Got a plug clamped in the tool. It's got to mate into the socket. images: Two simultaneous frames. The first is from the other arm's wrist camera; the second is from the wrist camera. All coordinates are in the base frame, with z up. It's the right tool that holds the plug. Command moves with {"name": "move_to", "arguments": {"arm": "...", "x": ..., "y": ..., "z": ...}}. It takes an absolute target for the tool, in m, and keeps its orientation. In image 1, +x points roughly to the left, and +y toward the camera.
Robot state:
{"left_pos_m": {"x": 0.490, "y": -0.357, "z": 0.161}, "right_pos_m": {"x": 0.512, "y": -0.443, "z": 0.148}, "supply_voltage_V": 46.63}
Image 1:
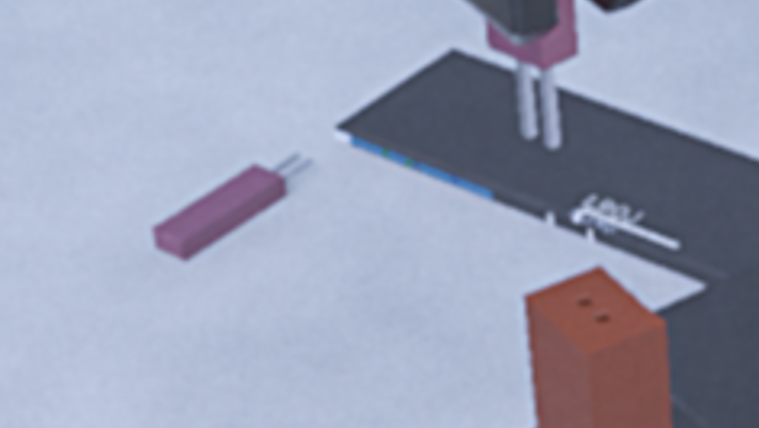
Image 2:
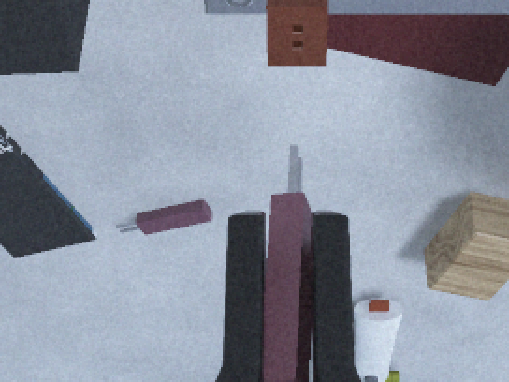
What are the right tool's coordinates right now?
{"x": 0.512, "y": -0.443, "z": 0.148}
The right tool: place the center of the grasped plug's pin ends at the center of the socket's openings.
{"name": "move_to", "arguments": {"arm": "right", "x": 0.508, "y": -0.438, "z": 0.136}}
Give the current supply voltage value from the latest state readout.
46.63 V
